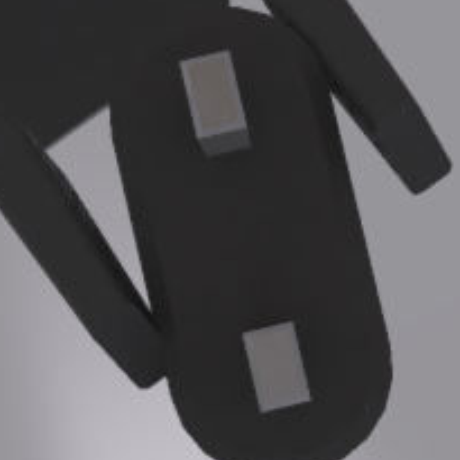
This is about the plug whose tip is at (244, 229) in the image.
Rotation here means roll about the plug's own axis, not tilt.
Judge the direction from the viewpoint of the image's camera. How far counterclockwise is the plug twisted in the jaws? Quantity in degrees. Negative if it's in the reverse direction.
-22
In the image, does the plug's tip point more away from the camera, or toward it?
Toward
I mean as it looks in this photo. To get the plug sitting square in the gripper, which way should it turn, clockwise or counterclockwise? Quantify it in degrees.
Counterclockwise, 22°
